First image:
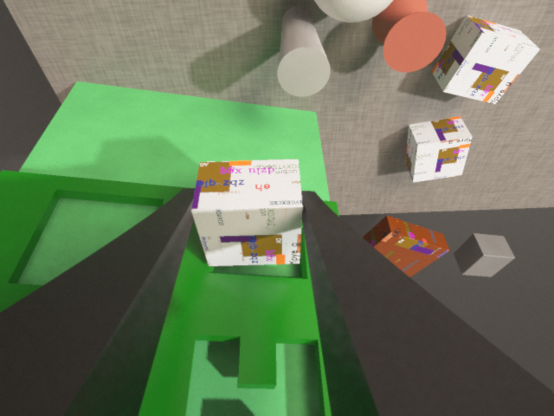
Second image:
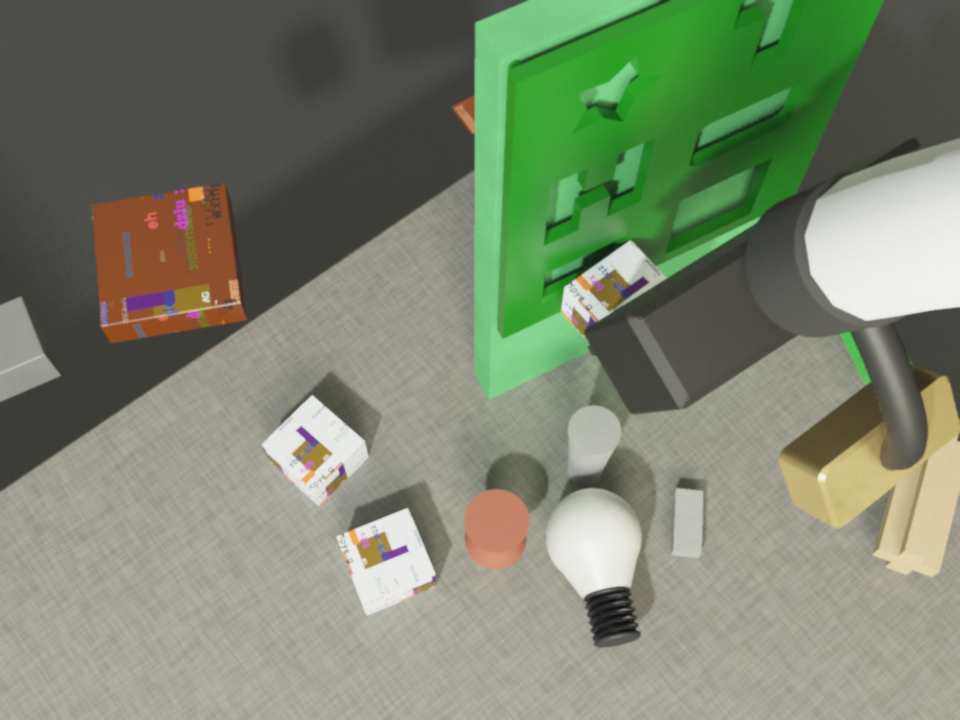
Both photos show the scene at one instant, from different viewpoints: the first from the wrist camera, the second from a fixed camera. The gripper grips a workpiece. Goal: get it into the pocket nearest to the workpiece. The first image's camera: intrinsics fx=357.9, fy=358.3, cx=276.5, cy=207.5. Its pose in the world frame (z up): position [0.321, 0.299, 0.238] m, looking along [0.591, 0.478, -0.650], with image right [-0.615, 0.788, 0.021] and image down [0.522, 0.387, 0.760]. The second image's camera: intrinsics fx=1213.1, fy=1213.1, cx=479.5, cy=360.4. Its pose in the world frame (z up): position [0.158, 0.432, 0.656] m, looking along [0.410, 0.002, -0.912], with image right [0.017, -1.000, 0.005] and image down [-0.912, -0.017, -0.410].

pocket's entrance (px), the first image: [259, 247]
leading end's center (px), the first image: [254, 241]
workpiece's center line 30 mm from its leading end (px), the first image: [249, 199]
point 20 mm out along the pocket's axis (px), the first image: [264, 222]
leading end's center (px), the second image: [595, 276]
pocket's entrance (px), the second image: [584, 270]
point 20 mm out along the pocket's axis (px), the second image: [605, 302]
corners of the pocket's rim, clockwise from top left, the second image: [547, 274], [624, 238], [618, 265], [544, 300]
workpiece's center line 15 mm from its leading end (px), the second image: [615, 298]
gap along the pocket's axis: 5.8 mm
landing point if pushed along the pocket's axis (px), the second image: [589, 267]
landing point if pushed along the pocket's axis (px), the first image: [253, 247]
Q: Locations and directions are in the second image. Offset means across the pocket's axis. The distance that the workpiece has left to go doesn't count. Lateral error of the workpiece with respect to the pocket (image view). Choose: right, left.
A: Right
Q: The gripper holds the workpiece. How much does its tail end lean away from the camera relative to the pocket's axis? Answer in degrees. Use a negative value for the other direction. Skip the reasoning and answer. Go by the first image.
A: -2.0
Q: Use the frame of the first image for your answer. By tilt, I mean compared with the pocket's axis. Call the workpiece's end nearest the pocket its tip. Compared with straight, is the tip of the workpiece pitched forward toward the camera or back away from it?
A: The tip is pitched back away from the camera.
